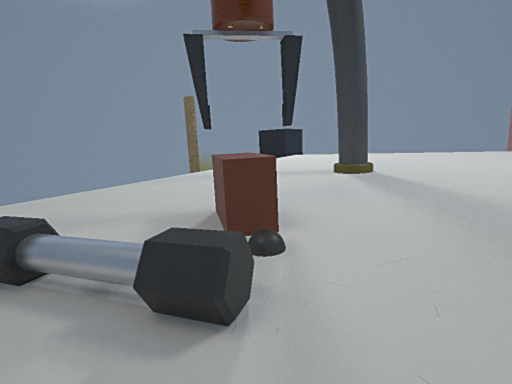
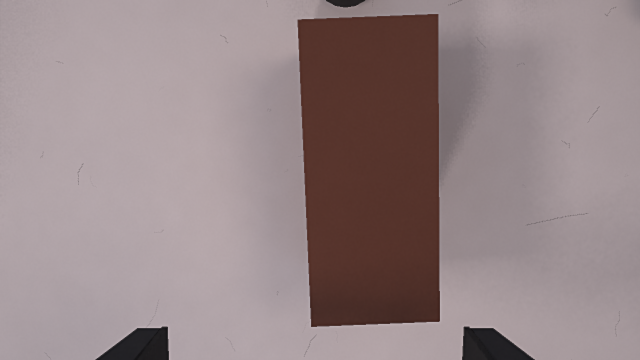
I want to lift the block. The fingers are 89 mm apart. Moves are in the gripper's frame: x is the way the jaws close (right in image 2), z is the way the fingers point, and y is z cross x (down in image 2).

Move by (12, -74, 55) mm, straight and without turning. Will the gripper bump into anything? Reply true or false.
false

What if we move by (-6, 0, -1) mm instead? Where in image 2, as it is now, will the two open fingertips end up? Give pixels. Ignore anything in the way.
(147, 348) and (442, 348)

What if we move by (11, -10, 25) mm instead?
(222, 284) and (471, 285)

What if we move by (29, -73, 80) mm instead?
(282, 110) and (474, 111)

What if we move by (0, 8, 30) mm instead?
(196, 324) and (435, 324)
